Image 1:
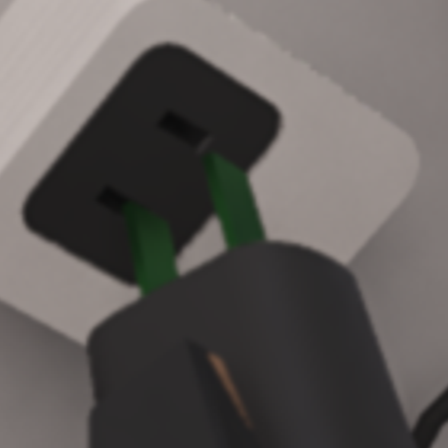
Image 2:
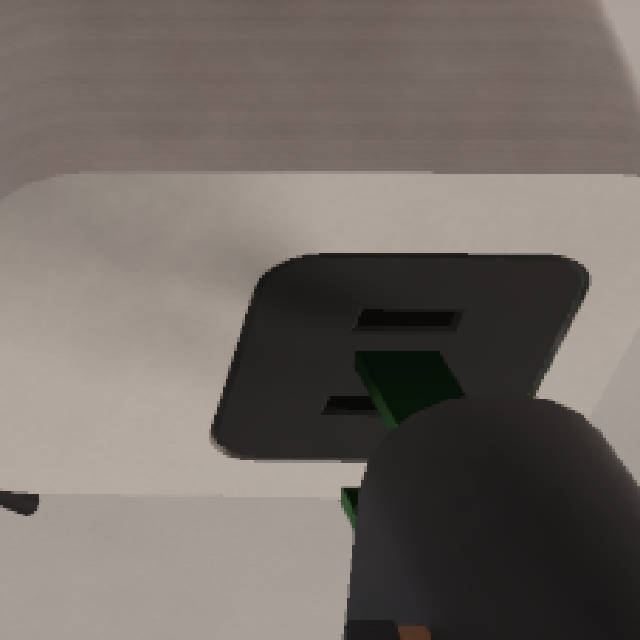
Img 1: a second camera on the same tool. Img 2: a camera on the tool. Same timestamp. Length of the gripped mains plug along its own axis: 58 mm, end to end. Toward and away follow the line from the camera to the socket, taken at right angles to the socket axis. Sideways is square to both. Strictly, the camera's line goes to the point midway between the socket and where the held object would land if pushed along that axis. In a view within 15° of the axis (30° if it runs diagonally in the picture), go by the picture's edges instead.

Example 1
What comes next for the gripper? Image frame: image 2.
Swing the gripped mains plug's back end 9° to the left and 23° away from the viewer, pivoting on its tip. Shift the gripped mains plug 1.4 mm to the right. Then slide it straight in.

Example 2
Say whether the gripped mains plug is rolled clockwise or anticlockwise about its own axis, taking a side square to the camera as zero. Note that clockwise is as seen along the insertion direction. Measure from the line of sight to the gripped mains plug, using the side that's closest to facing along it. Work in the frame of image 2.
clockwise
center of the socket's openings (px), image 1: (152, 169)
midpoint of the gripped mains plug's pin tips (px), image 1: (183, 188)
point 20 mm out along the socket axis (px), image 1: (240, 259)
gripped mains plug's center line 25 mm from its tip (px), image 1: (227, 368)
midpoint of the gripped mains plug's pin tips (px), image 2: (387, 424)
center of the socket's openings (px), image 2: (389, 364)
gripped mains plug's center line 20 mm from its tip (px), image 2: (480, 595)
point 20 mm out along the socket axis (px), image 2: (455, 603)
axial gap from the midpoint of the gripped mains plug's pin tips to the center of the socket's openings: 4.9 mm
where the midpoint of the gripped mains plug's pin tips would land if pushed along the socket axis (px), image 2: (372, 370)
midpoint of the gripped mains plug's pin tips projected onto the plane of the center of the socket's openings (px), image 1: (163, 168)
